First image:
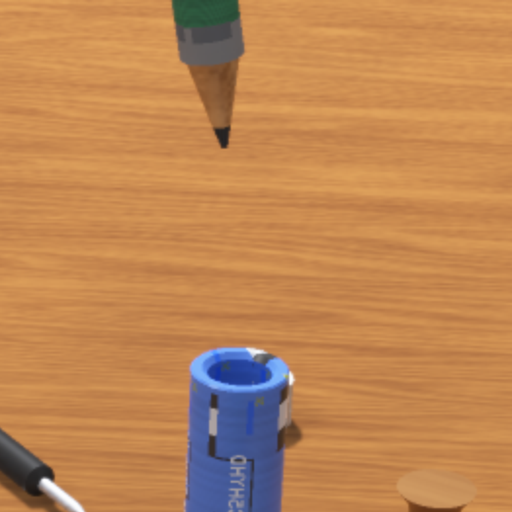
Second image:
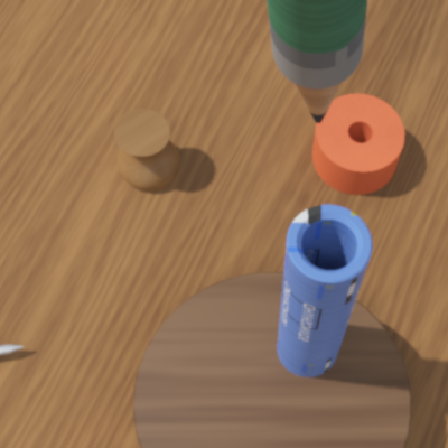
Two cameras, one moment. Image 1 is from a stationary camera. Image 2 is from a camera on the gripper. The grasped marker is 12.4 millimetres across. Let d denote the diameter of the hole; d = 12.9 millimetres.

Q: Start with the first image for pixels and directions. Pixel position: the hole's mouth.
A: [240, 368]
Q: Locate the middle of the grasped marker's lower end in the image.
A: [224, 147]
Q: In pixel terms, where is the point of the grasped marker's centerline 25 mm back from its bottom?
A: [207, 22]
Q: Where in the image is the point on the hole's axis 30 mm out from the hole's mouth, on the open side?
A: [247, 229]
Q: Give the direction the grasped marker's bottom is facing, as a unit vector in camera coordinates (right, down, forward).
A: [0.10, 0.89, 0.45]
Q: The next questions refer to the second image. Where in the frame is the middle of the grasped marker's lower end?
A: [318, 119]
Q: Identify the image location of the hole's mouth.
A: [329, 242]
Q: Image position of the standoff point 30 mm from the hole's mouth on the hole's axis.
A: [346, 161]
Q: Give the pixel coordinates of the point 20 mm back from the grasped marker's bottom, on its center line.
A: [317, 39]
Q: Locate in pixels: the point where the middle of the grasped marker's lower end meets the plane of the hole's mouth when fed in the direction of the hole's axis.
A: [300, 252]
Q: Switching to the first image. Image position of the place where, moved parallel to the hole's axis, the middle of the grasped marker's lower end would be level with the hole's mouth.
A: [214, 356]
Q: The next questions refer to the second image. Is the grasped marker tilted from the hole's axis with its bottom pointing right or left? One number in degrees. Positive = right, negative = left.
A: 4
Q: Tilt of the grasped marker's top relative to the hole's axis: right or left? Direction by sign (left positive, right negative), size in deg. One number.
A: 4
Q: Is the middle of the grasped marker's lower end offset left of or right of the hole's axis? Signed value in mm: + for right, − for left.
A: -6
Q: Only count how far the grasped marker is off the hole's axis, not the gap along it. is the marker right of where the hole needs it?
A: no
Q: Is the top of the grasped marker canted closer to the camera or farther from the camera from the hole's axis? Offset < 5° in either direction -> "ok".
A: closer
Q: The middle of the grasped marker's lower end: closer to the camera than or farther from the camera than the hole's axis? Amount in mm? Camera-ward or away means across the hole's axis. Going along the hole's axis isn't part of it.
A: closer, 4 mm
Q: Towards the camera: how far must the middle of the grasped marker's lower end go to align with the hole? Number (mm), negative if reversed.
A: -4
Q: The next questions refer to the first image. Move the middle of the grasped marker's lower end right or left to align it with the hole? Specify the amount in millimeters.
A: right, 5 mm
